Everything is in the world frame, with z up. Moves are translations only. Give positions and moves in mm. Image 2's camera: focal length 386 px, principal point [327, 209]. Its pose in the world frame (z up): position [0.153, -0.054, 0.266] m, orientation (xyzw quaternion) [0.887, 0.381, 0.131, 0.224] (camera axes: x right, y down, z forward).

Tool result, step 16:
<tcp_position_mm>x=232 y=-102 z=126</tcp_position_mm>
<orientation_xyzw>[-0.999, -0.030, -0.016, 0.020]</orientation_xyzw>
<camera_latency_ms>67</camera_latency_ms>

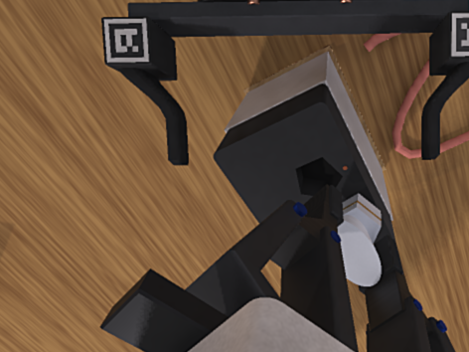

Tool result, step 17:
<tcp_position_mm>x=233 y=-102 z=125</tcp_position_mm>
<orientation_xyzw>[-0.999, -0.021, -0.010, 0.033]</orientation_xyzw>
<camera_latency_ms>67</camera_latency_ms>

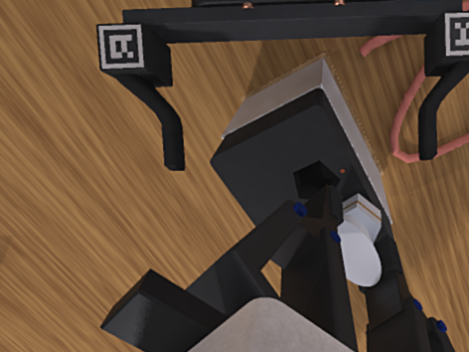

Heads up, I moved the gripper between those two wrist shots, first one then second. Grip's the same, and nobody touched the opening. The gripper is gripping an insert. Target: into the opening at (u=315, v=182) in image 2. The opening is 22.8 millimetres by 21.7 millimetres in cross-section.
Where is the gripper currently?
x=233 y=-102 z=125
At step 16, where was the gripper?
x=232 y=-102 z=126
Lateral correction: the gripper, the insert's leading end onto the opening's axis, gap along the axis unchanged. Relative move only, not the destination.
x=-25 y=-4 z=-1
